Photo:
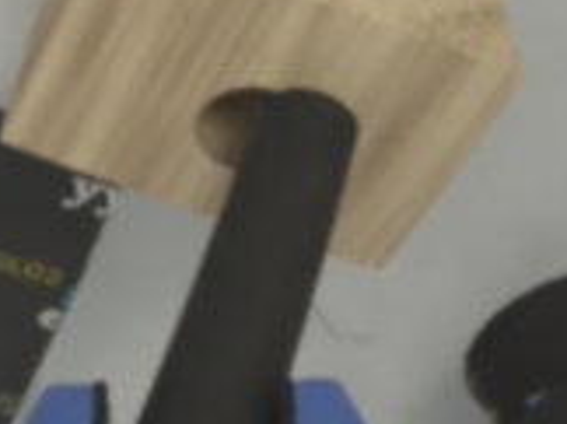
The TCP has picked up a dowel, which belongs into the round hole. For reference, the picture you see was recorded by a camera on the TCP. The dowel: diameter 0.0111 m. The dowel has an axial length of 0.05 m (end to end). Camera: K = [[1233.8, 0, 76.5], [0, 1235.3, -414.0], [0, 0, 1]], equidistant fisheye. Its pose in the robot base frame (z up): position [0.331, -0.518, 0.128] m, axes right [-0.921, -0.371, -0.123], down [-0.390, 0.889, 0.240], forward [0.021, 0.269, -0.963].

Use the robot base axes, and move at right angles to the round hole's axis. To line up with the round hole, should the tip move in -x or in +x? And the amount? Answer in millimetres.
+x, 4 mm

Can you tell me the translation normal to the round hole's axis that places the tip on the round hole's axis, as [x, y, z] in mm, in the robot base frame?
[4.5, 4.3, 0.0]

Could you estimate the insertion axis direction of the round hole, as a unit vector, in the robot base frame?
[0.00, 0.00, -1.00]

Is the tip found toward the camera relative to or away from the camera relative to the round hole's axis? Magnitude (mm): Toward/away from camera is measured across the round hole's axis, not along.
Toward, 2 mm

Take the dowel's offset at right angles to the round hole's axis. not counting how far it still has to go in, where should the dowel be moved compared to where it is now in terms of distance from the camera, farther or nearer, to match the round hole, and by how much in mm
farther, 2 mm

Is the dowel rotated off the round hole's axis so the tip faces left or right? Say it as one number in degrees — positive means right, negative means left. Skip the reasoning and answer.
14.5

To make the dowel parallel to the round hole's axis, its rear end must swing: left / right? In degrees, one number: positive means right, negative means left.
14.5

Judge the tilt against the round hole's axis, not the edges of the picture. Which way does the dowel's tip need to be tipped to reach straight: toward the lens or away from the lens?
Away from the lens, by 7.8°.
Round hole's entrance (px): (251, 129)
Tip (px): (307, 124)
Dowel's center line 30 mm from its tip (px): (230, 356)
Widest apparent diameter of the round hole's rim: 112 px
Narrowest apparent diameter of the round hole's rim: 85 px
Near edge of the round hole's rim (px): (249, 86)
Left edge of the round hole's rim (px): (194, 131)
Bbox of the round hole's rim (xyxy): [194, 86, 307, 171]
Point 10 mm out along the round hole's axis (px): (250, 190)
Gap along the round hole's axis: 2 mm
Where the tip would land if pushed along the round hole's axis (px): (306, 114)
